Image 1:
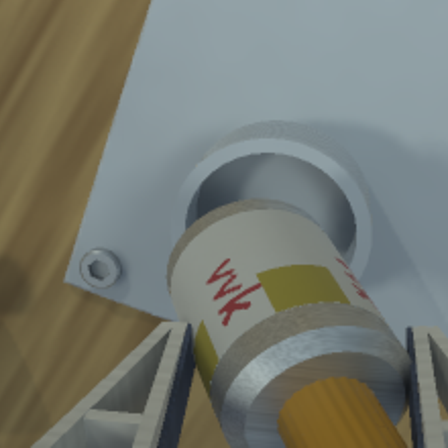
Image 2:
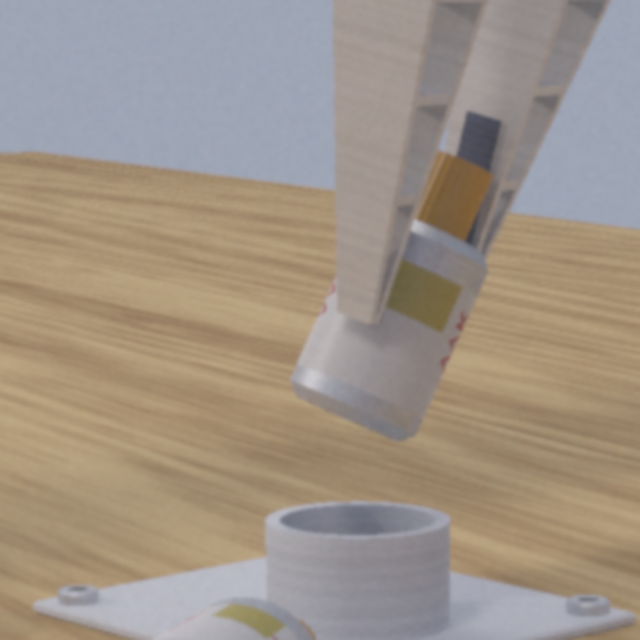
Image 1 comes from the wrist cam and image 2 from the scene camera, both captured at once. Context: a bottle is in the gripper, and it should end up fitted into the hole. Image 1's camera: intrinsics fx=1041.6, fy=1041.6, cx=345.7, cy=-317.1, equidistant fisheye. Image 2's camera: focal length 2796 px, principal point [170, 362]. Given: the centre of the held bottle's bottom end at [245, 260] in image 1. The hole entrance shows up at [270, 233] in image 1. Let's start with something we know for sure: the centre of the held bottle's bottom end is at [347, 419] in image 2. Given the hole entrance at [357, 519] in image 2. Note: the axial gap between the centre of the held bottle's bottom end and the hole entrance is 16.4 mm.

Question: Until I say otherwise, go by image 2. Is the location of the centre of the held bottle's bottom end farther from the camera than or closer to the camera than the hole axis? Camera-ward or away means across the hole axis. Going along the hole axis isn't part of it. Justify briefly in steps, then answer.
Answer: Image 2: leading end at [347, 419], hole at [357, 519]
Image 1: leading end at [245, 260], hole at [270, 233]
Let g be the gap along the axis, d the offset away from image 2's camera, and s the offset to the right in image 2
s ≈ -1.5 mm
In image 2 it looks 15.8 mm out along the axis: 0.98 g + 0.2 d = 15.8
In image 1 it looks 4.5 mm out along the axis: 0.28 g - 0.7 d + 0.66 s = 4.5
Solving: g = 16.4 mm, d = -1.3 mm
=> closer

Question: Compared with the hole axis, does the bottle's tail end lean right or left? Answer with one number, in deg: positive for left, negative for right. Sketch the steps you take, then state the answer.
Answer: Leading end at [347, 419]
30 mm back along its center line: [424, 246]
If it were straight, that would be at [346, 230]
The difference has a component of 78.5 px right
At about 6.36 px/mm, that's 78.5 / 6.36 = 12.3 mm
Its tail end leans asin(12.3 / 30) = 24° that way, so its leading end points left
=> -24

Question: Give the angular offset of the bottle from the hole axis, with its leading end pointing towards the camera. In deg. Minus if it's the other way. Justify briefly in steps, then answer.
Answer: If it were straight, the bottle would be seen about 81° from end-on
It's seen about 91° from end-on
Its tail end leans 91 - 81 = 10° farther from the camera, so its leading end points closer to the camera
=> +10
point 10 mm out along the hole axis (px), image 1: [264, 252]
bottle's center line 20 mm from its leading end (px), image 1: [291, 348]
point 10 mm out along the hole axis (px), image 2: [357, 457]
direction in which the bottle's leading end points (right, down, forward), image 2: [-0.41, 0.91, -0.01]
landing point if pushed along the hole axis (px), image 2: [348, 521]
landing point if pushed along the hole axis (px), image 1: [257, 229]

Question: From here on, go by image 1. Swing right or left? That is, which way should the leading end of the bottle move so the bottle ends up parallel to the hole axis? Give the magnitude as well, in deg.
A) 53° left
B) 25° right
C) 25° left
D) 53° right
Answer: B

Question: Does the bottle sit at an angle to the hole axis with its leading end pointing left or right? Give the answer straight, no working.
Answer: left
